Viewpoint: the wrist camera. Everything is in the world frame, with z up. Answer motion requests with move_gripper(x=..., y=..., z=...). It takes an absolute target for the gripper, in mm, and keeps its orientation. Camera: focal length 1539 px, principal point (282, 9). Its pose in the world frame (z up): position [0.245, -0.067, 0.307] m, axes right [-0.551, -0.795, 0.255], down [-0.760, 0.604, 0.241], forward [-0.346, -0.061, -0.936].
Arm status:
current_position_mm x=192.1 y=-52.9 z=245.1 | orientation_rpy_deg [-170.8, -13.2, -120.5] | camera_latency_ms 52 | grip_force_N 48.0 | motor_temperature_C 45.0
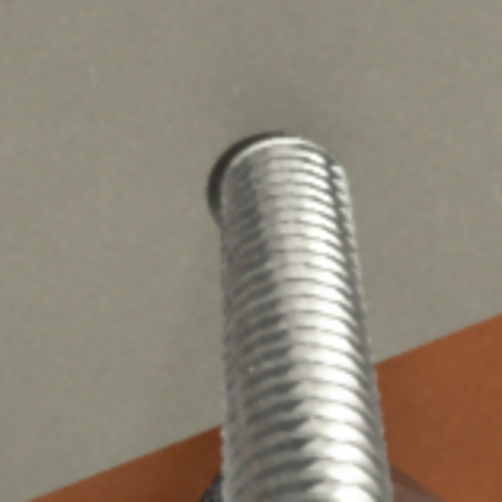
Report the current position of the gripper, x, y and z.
x=192.1 y=-52.9 z=245.1
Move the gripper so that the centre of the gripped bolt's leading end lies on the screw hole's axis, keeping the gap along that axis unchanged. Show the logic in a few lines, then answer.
Now at x=192.1 y=-52.9 z=245.1
Move by x=-0.5 y=1.4 z=-0.3
x: 192.1 - 0.5 = 191.6
y: -52.9 + 1.4 = -51.5
z: 245.1 - 0.3 = 244.8
Answer: move_gripper(x=191.6, y=-51.5, z=244.8)
